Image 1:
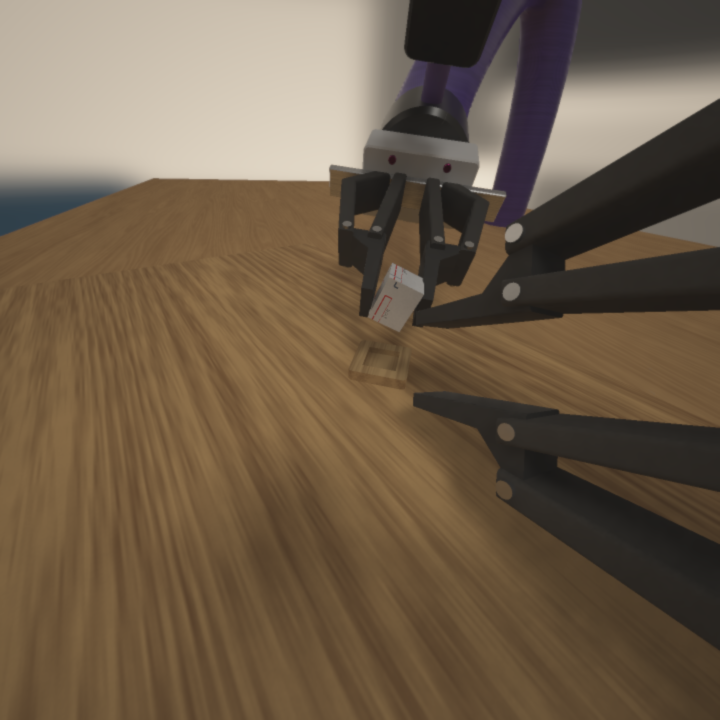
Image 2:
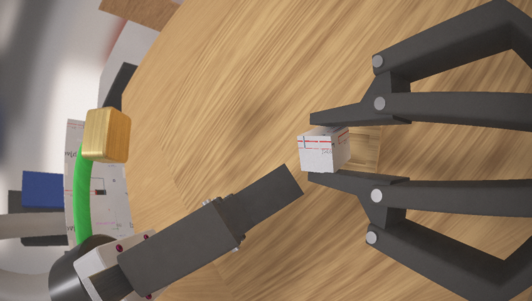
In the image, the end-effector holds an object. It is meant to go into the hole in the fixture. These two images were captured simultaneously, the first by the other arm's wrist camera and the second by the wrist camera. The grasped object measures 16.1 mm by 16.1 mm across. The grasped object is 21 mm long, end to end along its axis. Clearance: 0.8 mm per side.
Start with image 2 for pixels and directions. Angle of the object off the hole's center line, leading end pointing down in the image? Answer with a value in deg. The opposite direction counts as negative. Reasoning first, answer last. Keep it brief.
Leading end at (334, 141)
20 mm back along its center line: (316, 153)
If it were straight, that would be at (318, 136)
The difference has a component of 17.3 px down in the image
At about 2.35 px/mm, that's 17.3 / 2.35 = 7.4 mm
Its tail end leans asin(7.4 / 20) = 22° that way, so its leading end points up in the image
=> -22
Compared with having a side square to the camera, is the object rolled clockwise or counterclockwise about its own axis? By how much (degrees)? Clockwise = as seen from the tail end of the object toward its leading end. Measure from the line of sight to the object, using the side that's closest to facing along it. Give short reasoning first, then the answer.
Across its leading end, its midline runs from (333, 125) to (336, 157)
Square to the camera, that would run from (325, 128) to (343, 155)
So it's rolled about 31° clockwise
=> clockwise, 31 degrees
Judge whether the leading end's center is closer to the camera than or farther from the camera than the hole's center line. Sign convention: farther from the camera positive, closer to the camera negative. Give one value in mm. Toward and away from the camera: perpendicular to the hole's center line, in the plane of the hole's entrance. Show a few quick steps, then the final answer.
Image 2: leading end at (334, 141), hole at (353, 148)
Image 1: leading end at (385, 315), hole at (381, 358)
Let g be the gap along the axis, d the offset away from image 2's camera, and s the offset downward in image 2
s ≈ 0.1 mm
In image 2 it looks 10.0 mm out along the axis: 0.29 g + 0.96 d = 10.0
In image 1 it looks 20.3 mm out along the axis: 0.81 g - 0.56 d - 0.18 s = 20.3
Solving: g = 26.7 mm, d = 2.3 mm
=> 2.3
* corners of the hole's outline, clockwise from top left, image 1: (369, 346), (400, 352), (395, 371), (362, 364)
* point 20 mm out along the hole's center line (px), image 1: (385, 326)
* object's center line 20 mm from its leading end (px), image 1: (406, 280)
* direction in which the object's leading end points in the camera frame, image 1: [-0.39, 0.67, 0.63]
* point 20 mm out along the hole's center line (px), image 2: (343, 144)
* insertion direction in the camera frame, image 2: [0.62, 0.09, 0.78]
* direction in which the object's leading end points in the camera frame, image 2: [0.64, -0.28, 0.71]
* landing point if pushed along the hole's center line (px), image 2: (350, 147)
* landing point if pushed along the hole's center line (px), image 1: (380, 360)
